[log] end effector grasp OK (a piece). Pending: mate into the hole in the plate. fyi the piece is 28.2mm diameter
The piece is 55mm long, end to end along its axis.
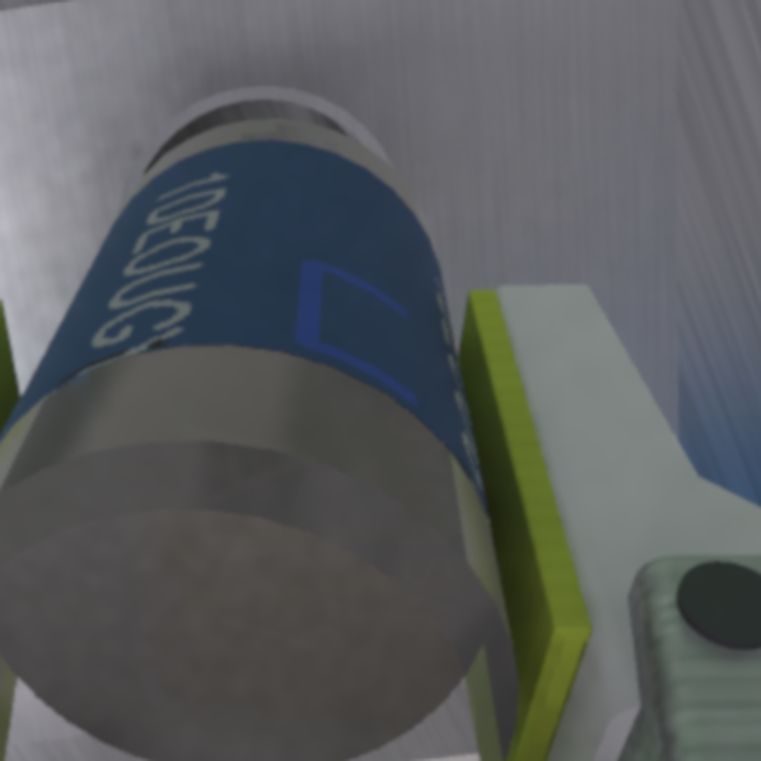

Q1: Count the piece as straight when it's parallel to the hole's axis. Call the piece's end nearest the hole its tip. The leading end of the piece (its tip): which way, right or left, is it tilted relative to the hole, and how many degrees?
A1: Right, 7.0°

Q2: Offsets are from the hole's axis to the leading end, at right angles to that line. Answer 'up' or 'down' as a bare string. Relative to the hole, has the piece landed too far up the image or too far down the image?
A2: up

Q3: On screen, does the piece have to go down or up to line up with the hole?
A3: Down

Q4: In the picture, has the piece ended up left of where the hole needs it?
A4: Yes

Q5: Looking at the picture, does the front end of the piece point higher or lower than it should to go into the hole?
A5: higher

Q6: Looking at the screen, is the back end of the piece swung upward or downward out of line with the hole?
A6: downward

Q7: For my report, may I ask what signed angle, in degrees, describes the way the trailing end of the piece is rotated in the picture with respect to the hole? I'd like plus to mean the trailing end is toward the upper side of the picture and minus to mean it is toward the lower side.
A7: -9.8°
